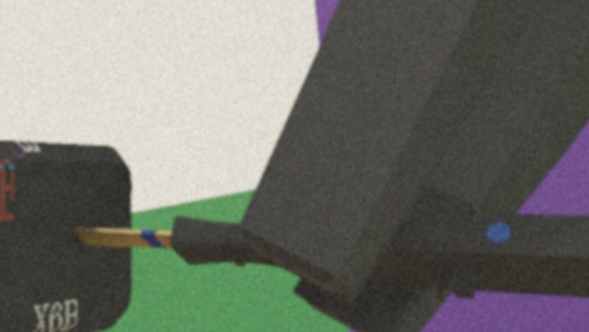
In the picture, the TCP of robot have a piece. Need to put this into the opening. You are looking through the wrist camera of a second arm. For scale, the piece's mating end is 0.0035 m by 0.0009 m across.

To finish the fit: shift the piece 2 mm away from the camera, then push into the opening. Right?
Not yet. Roll the piece 25 degrees counterclockwise, as seen from its back end. Then make that move, and guide it straight in.
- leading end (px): (82, 236)
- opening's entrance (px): (82, 237)
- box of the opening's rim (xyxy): [74, 231, 91, 242]
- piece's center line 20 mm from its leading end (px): (248, 243)
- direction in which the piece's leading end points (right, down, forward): [-0.83, 0.00, 0.56]
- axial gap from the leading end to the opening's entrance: 2 mm
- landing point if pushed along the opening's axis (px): (71, 235)
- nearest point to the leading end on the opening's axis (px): (93, 237)
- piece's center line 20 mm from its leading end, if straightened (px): (248, 243)
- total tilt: 0 degrees
